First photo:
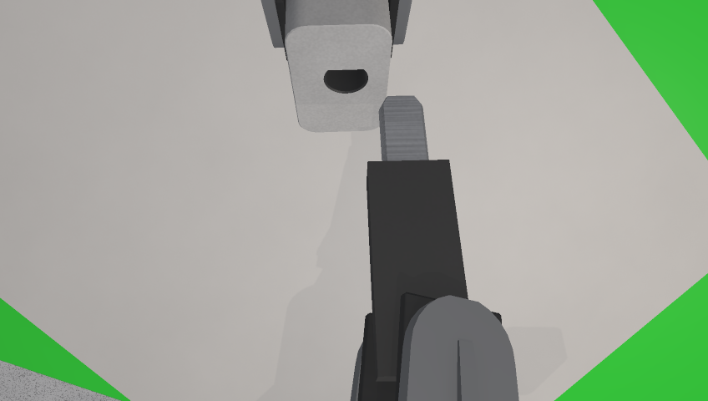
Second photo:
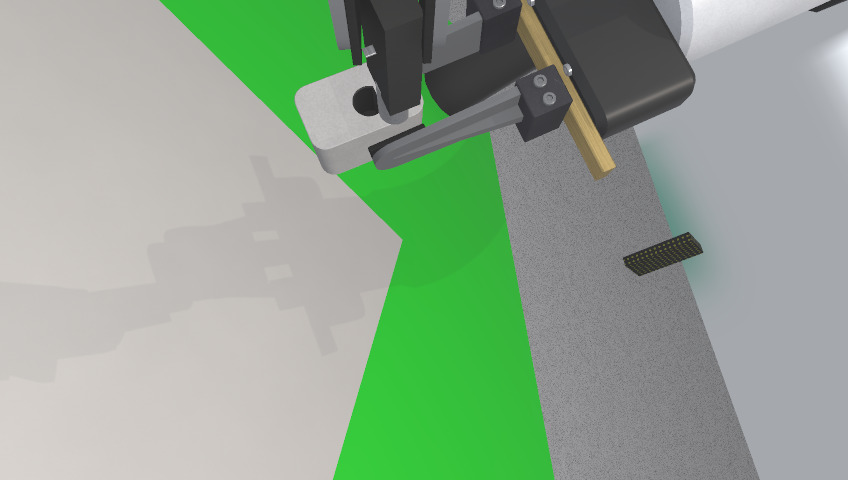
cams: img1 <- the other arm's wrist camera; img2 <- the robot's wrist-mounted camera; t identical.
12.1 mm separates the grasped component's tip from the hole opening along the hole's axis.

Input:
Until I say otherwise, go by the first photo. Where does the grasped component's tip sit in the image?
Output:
(399, 101)
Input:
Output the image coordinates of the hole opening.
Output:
(346, 79)
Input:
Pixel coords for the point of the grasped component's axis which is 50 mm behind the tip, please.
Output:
(416, 292)
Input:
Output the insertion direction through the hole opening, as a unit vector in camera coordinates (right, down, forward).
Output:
[-0.04, -0.90, 0.44]
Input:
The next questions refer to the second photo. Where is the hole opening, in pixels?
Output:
(368, 100)
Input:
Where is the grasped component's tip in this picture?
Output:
(394, 113)
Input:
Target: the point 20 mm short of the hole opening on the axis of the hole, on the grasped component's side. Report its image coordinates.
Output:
(365, 74)
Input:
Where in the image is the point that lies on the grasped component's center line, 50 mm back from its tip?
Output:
(391, 31)
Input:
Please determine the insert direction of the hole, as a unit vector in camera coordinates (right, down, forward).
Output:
[-0.03, 0.21, 0.98]
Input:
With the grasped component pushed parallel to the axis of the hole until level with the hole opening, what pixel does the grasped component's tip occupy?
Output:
(395, 127)
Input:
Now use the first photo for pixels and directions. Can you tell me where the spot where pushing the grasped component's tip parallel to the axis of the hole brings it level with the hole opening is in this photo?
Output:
(396, 65)
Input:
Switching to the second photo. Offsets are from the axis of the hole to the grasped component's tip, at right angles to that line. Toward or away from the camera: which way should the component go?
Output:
Away from the camera
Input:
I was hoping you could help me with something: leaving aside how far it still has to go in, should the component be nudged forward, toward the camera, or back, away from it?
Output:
back
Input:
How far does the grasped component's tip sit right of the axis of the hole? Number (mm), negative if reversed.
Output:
9.0
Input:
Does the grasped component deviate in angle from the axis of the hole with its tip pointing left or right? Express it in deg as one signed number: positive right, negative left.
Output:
0.2
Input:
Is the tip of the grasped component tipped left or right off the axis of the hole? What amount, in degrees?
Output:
right, 0.2°
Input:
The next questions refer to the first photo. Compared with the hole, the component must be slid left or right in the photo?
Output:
Left
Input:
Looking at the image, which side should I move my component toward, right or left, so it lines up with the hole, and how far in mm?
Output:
Left, 14.0 mm
